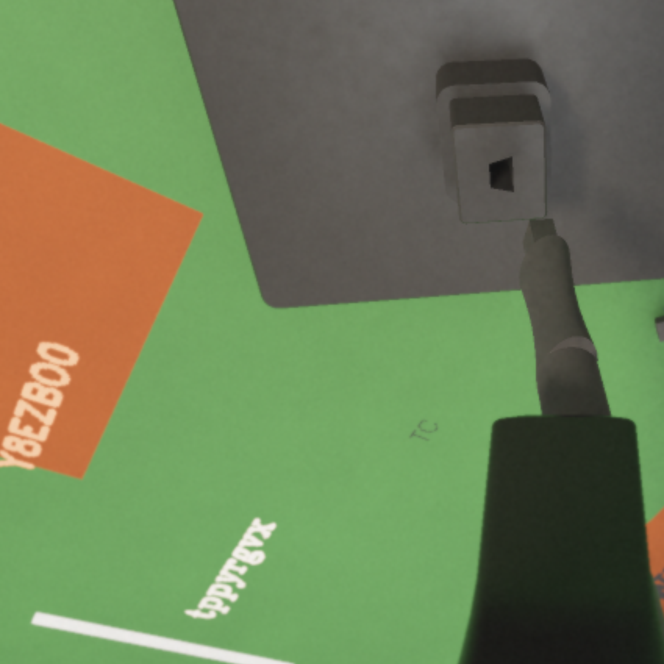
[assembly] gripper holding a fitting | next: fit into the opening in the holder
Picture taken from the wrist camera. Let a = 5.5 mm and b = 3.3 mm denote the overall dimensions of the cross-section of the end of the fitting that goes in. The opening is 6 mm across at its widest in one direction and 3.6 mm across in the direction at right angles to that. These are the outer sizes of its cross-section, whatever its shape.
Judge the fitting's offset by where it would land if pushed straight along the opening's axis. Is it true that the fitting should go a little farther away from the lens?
No

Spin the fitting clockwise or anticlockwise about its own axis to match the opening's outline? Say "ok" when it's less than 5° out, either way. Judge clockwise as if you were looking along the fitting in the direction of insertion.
anticlockwise

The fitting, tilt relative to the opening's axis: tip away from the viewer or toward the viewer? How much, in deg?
1° away

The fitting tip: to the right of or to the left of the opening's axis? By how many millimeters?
3.5 mm right

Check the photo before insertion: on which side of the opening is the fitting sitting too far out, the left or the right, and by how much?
The right, 3.5 mm

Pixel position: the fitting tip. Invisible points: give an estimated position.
[536, 232]

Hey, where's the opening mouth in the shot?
[501, 175]

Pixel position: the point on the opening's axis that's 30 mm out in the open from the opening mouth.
[519, 283]

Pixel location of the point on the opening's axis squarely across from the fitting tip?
[508, 219]

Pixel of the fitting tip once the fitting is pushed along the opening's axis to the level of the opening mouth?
[527, 188]
